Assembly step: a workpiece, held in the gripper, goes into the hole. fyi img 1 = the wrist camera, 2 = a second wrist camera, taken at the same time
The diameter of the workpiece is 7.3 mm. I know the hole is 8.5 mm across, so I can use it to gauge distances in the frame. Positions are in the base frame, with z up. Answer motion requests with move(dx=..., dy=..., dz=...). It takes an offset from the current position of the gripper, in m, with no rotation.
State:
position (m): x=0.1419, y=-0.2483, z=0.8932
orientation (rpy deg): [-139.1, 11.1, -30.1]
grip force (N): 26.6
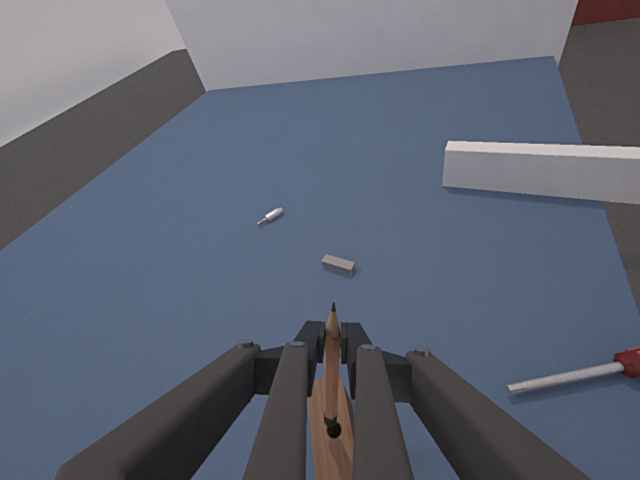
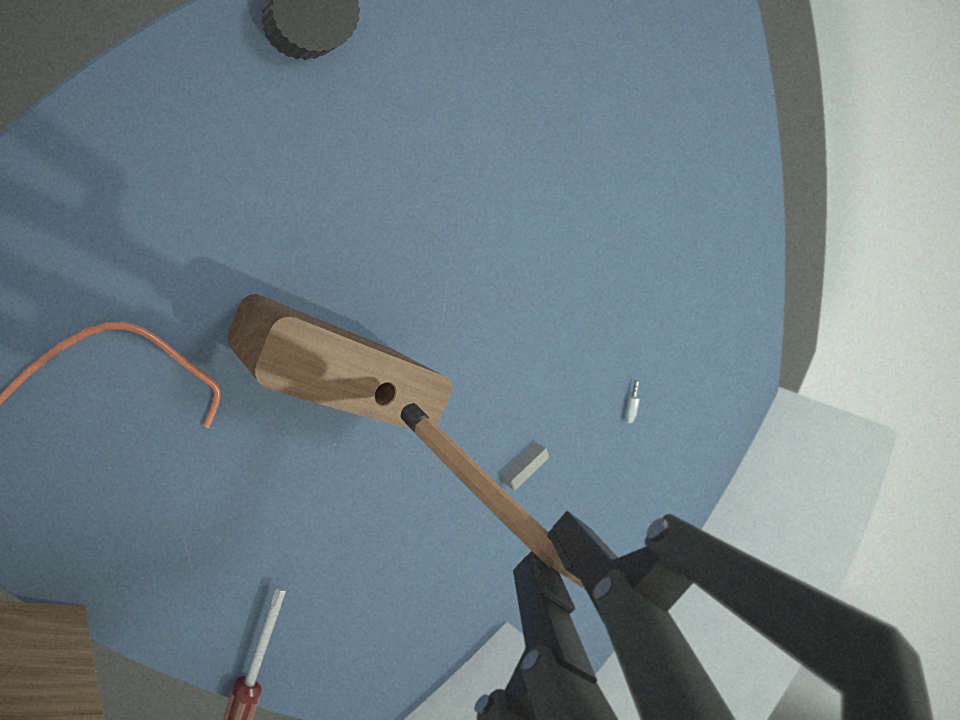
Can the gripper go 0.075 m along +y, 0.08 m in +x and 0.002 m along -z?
move(dx=0.0800, dy=0.0750, dz=-0.0020)
